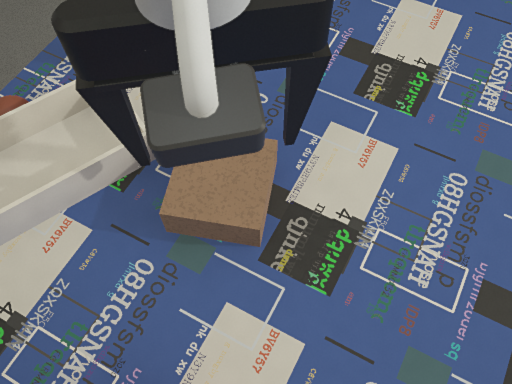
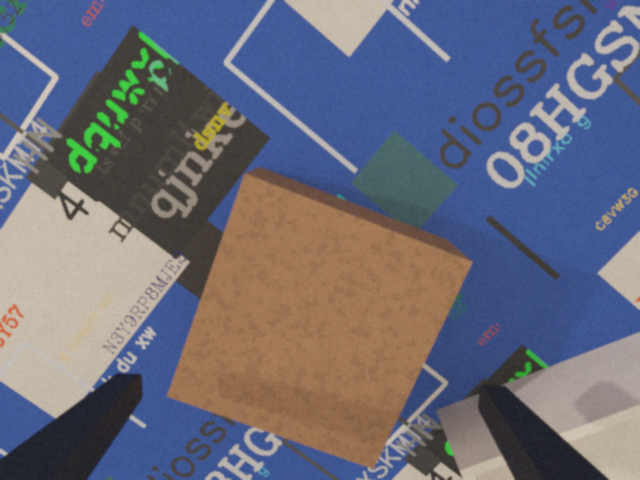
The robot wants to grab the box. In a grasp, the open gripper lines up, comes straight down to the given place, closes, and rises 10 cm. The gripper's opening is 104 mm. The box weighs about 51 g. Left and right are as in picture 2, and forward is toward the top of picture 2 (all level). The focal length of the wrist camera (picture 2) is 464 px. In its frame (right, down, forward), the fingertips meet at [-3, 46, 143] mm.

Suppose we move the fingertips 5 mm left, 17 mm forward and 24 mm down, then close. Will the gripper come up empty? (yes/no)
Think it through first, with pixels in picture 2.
Open fingertips: [151, 304] and [446, 313]
Their height above the table: 22 mm
Way in: clear.
The fingers overlap it by 11 mm from their tips.
Width at the pads: 83 mm
Once gripped, the pads press on it about 20° from head-on.
Weight: about 51 g
Center of mass: [315, 313], 4 mm horizontally from the middle of where it's gripped
The pads can hold that.
Answer: no

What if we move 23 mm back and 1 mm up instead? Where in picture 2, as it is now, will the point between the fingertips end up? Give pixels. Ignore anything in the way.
[310, 459]

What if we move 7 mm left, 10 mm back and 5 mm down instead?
[290, 409]

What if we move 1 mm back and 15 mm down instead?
[311, 368]

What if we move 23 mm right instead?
[383, 390]
